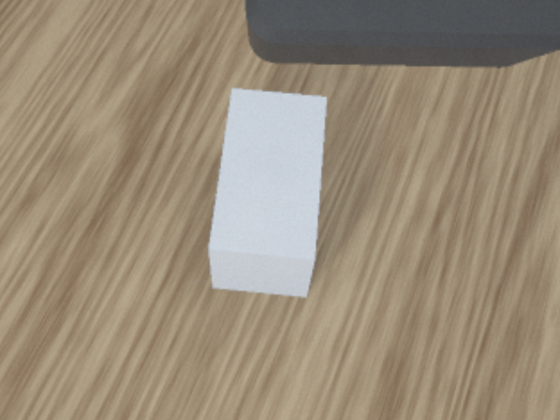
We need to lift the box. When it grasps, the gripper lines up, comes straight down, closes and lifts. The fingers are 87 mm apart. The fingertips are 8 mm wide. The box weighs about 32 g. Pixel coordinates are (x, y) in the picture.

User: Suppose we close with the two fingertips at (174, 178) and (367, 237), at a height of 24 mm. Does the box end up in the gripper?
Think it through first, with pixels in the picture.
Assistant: Way in: clear.
The fingers overlap it by 16 mm from their tips.
Width at the pads: 45 mm
Once gripped, the pads press on it about 15° from head-on.
Weight: about 32 g
Center of mass: (269, 193), 9 mm horizontally from the middle of where it's gripped
The pads can hold that.
Answer: Yes
